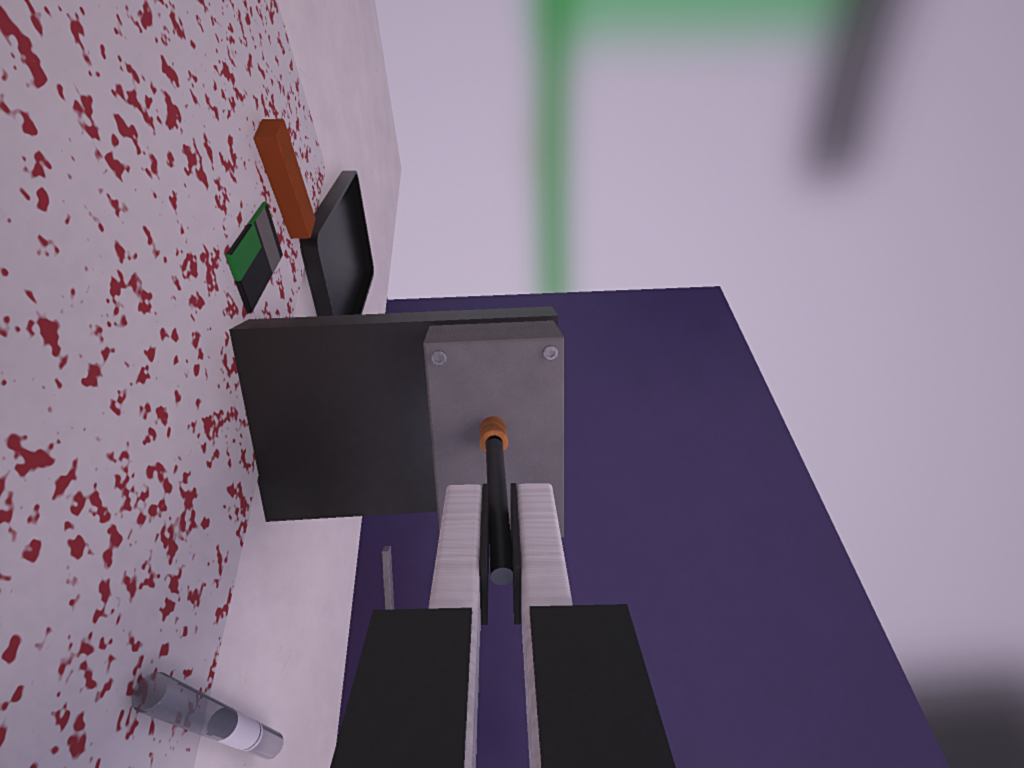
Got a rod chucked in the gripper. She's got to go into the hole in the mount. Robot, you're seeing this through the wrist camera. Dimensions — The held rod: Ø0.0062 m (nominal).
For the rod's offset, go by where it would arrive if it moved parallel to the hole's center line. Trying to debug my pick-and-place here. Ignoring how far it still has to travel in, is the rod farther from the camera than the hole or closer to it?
Closer
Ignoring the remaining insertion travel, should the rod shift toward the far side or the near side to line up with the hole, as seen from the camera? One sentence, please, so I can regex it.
It should shift toward the far side.
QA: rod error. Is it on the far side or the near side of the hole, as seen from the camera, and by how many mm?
Near side, 2 mm
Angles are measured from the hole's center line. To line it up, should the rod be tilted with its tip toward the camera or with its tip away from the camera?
Tilt it 9° with its tip away from the camera.
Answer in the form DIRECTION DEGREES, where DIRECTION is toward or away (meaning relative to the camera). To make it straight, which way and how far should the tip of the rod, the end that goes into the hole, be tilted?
away 9
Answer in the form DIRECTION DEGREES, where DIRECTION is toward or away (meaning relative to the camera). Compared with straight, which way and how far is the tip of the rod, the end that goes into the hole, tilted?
toward 9
